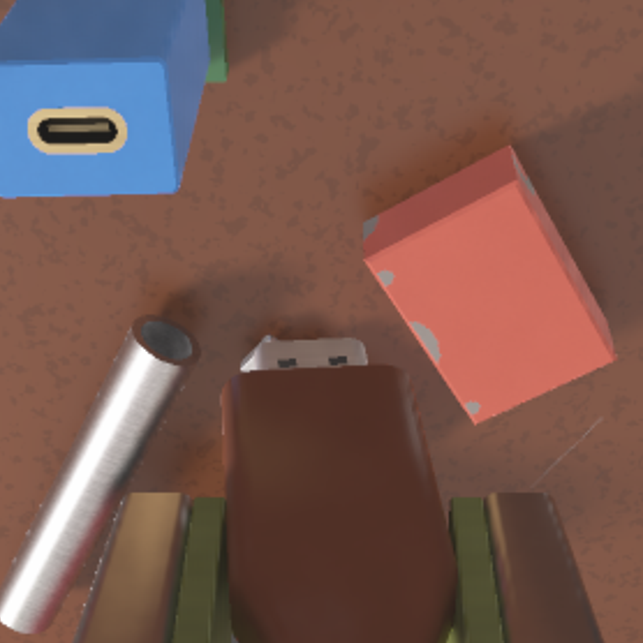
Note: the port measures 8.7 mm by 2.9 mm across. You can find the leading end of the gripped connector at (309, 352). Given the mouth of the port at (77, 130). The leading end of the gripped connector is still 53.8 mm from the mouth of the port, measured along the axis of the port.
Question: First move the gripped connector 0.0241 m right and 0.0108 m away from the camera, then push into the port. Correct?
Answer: Not yet. That move goes the wrong way. Tilt the gripped connector's tail end 6 deg left, pivoting on its leading end. Move the gripped connector 0.0241 m left and 0.0108 m away from the camera. Then slide it straight in.

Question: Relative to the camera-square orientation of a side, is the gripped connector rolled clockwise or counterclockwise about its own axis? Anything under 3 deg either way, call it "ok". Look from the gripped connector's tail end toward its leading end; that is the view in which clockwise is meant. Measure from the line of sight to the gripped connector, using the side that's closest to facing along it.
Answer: clockwise
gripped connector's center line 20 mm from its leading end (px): (333, 521)
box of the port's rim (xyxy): [37, 116, 117, 144]
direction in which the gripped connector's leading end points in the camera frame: [-0.09, -0.63, 0.77]
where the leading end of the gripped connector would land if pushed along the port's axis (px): (318, 100)
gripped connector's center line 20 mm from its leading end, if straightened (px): (303, 514)
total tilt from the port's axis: 6 deg
